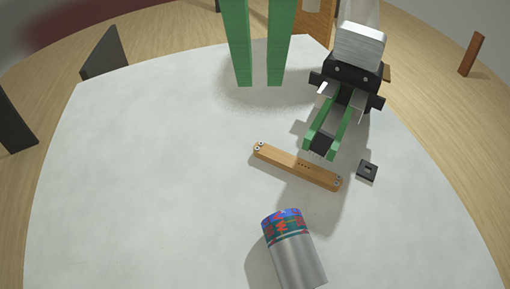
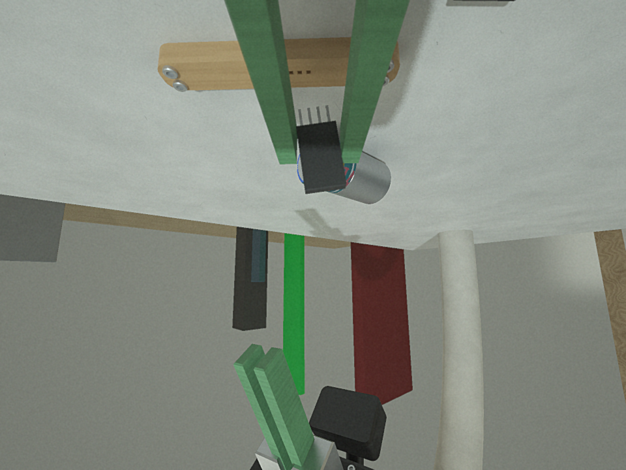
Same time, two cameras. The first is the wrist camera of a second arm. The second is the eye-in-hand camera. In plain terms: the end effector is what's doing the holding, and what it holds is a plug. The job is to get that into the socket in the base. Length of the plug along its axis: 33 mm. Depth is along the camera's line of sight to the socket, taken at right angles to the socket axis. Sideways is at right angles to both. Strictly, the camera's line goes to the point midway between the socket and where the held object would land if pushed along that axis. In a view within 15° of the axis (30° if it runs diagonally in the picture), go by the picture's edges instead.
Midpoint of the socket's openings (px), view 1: (303, 165)
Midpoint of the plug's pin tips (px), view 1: (314, 156)
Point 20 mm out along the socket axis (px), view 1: (307, 152)
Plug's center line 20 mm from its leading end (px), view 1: (321, 143)
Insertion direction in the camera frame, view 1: [0.01, 0.65, 0.76]
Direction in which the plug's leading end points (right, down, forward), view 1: [-0.10, 0.59, 0.80]
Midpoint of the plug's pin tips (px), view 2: (313, 108)
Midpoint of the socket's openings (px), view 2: (295, 72)
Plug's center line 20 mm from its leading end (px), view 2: (320, 156)
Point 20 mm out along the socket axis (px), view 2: (295, 118)
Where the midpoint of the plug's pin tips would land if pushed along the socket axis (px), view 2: (312, 69)
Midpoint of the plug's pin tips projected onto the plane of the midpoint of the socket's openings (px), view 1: (311, 167)

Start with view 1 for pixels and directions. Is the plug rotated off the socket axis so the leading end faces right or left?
Left

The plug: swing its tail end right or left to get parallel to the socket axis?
Left

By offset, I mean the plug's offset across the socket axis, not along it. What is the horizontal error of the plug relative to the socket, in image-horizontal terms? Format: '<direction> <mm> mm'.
right 7.1 mm

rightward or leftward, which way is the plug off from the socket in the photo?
rightward

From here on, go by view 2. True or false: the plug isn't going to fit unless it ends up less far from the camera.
False

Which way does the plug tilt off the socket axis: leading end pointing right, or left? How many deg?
8° left

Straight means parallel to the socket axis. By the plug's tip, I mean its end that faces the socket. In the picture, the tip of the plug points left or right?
left
